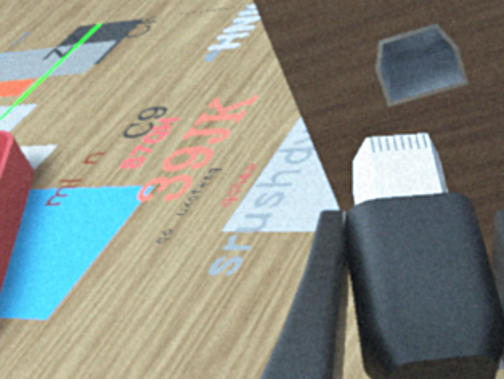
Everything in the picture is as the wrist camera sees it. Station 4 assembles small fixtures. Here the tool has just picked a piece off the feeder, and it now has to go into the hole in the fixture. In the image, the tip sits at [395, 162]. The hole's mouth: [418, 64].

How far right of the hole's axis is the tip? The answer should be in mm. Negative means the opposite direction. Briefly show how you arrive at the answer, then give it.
Tip at [395, 162], hole at [418, 64]
Gap along the axis ≈ 31.4 mm
Pushed straight in, it lands at [389, 77]
Its miss has a component of 29.8 px left
Scale that way ≈ 5.04 px/mm
Offset = 29.8 / 5.04 = 5.9 mm
Answer: -5.9

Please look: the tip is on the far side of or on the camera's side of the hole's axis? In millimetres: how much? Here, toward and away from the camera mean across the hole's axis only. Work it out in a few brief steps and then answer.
Tip at [395, 162], hole at [418, 64]
Gap along the axis ≈ 31.4 mm
Pushed straight in, it lands at [389, 77]
Its miss has a component of 9.5 px away from the camera
Scale that way ≈ 4.51 px/mm
Offset = 9.5 / 4.51 = 2.1 mm
Answer: far side, 2.1 mm

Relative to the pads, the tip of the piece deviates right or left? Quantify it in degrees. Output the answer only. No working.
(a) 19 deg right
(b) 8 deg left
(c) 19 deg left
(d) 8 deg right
b

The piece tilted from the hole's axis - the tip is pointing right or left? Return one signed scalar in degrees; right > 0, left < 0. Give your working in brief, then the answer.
Tip at [395, 162]
30 mm back along its center line: [423, 292]
If it were straight, that would be at [404, 270]
The difference has a component of 16.4 px right
At about 6.57 px/mm, that's 16.4 / 6.57 = 2.5 mm
Its rear end leans asin(2.5 / 30) = 5° that way, so its tip points left
Answer: -5

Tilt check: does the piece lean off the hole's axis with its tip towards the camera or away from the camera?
towards

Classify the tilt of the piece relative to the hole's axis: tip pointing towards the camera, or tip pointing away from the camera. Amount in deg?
towards, 10 deg

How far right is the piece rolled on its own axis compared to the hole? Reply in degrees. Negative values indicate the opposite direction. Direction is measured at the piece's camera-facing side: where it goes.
17

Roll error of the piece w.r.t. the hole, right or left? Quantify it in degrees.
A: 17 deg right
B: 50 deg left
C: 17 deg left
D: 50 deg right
A
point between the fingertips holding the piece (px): [420, 247]
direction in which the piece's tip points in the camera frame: [-0.14, -0.71, 0.69]
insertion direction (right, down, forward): [-0.04, -0.59, 0.80]
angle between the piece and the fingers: 18 deg
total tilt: 11 deg
